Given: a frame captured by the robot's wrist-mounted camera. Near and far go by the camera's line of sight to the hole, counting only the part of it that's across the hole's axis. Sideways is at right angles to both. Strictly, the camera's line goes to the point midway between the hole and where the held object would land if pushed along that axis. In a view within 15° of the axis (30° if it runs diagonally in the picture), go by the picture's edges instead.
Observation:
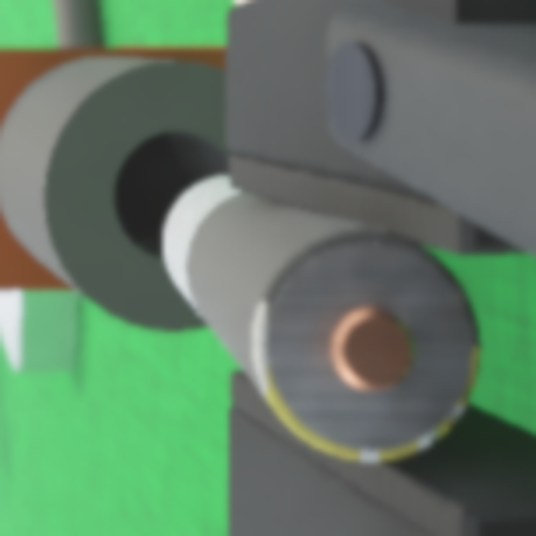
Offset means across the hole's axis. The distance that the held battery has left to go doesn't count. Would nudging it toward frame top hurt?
No
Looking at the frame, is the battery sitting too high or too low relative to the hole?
Too low
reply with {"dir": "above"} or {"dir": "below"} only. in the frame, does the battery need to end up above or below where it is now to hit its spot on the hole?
{"dir": "above"}
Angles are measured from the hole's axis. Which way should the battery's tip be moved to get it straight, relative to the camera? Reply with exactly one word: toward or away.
toward
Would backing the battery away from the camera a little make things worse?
No
